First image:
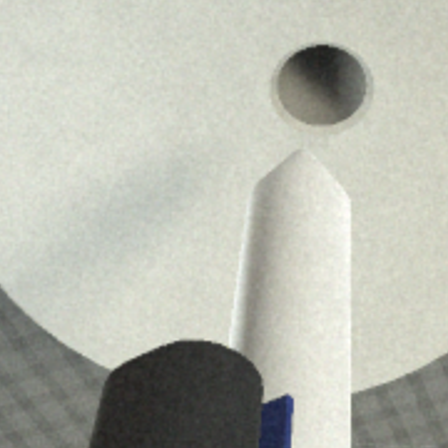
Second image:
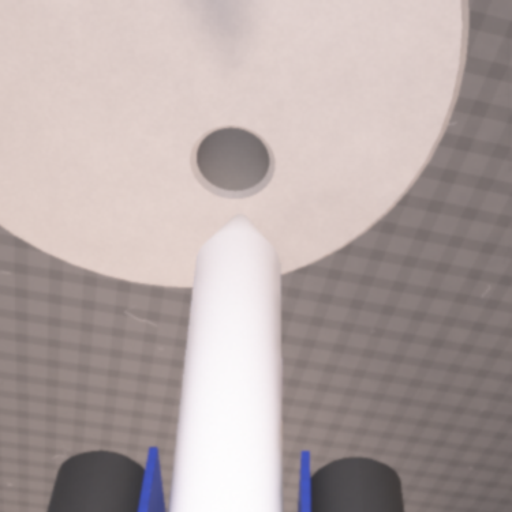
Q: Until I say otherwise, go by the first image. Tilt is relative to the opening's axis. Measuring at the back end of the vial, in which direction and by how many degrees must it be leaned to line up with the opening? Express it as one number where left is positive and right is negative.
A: -3°

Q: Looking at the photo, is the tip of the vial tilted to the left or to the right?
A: To the right.

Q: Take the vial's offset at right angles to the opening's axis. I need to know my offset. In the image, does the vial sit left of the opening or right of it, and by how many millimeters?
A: Left of it, 3.4 mm

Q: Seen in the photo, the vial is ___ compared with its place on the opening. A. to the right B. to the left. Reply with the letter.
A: B

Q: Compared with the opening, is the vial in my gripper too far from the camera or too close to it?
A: It's too close to the camera.

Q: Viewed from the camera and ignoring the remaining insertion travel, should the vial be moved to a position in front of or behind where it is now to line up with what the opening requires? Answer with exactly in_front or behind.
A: behind
